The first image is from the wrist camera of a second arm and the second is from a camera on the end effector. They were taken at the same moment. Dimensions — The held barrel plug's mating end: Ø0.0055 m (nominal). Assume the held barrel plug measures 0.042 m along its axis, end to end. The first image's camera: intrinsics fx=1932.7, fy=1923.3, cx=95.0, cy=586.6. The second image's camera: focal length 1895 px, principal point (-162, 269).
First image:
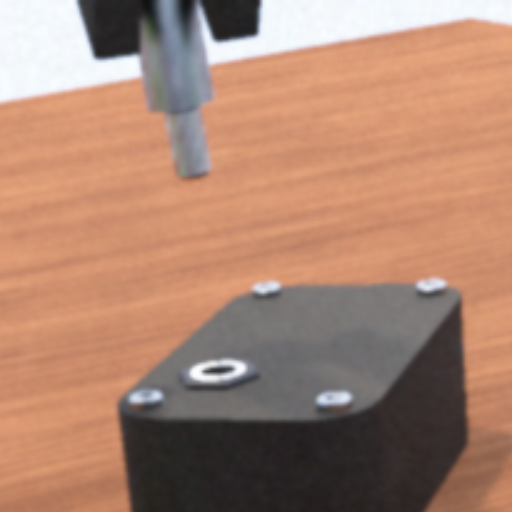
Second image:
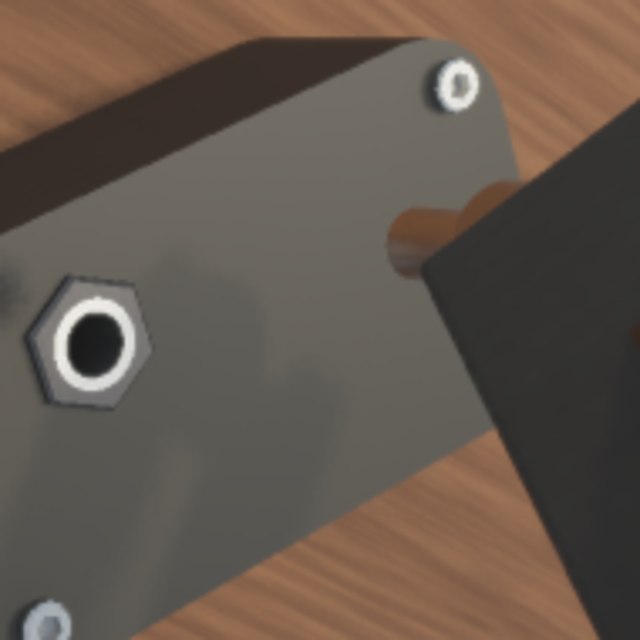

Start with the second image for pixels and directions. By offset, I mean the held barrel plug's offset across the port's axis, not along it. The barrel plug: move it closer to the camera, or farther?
Closer
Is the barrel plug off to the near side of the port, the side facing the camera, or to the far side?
far
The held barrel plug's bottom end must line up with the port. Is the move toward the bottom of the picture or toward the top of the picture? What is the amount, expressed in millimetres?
13.2 mm down
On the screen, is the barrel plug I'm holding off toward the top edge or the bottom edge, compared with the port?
top
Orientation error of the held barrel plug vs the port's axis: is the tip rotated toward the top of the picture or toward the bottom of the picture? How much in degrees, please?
1.9° down
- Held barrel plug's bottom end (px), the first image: (194, 176)
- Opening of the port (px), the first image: (218, 370)
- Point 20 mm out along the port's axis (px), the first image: (204, 238)
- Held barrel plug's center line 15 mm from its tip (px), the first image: (176, 77)
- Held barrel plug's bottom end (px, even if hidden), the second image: (409, 243)
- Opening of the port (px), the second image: (94, 344)
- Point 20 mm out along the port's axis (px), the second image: (233, 384)
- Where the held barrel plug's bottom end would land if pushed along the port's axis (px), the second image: (208, 213)
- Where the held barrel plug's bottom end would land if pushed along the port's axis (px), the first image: (211, 341)
